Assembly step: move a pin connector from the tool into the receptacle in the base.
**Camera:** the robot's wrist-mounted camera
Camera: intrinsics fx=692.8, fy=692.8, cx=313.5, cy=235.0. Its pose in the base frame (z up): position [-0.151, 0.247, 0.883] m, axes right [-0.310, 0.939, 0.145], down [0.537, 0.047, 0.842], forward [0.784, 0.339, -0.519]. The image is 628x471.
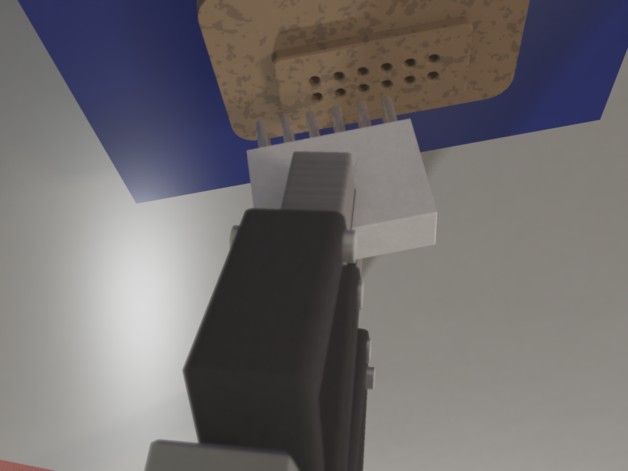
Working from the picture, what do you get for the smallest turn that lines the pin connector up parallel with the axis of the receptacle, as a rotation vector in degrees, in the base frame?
[0, 0, 0]

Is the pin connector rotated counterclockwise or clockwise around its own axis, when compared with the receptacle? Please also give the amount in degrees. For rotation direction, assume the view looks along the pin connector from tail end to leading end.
1° counterclockwise

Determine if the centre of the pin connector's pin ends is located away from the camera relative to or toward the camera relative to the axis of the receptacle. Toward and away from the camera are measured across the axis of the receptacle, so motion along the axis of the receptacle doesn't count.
Toward

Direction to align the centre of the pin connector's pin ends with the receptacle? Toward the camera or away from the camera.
Away

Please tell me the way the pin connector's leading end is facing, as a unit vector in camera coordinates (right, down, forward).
[-0.15, -0.84, 0.52]

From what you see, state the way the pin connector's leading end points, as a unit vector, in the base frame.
[0.00, 0.00, -1.00]

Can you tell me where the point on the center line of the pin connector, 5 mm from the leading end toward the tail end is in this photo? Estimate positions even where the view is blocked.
(328, 138)

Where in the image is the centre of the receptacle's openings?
(374, 78)

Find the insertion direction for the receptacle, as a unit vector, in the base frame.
[0.00, 0.00, -1.00]

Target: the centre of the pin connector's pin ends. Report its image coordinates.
(324, 119)

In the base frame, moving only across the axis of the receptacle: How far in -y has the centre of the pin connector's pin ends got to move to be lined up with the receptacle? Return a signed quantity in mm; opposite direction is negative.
-12.5

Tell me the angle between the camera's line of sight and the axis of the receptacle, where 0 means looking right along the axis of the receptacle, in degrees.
47

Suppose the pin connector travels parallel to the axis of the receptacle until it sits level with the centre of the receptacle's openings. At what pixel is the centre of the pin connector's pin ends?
(316, 79)

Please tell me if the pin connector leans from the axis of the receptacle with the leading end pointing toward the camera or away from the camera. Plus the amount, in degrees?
0°

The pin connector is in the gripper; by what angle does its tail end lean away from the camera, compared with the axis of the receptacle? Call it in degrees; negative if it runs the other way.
0
